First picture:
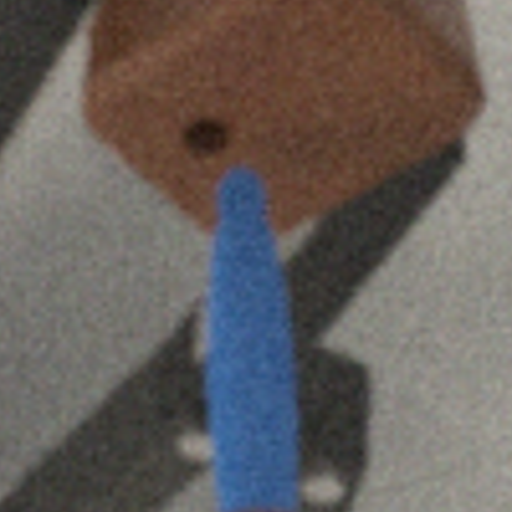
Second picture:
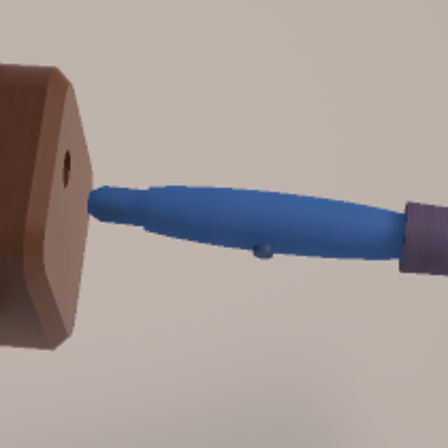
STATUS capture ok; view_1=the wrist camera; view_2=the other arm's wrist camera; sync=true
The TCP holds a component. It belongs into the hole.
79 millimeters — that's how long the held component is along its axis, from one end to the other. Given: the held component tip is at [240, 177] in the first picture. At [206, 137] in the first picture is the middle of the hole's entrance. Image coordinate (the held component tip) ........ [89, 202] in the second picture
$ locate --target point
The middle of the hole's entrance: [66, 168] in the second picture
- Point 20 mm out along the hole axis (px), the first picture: [207, 321]
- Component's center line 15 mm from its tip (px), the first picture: [248, 321]
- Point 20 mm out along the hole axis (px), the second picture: [252, 181]
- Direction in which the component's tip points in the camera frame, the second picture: [-0.98, -0.10, 0.16]
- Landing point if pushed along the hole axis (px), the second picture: [63, 200]
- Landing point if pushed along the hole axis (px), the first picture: [240, 153]
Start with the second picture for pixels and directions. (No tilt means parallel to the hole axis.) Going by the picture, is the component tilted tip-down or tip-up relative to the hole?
tip-up
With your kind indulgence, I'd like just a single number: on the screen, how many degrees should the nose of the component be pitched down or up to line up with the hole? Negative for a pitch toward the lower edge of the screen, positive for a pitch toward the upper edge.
-2.2°
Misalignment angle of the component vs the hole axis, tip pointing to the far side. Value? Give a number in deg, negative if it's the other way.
1.8
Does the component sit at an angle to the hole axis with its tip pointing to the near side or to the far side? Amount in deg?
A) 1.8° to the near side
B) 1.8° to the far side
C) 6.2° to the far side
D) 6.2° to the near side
B
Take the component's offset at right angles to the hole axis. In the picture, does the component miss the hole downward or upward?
It misses downward in the picture.
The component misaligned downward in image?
Yes
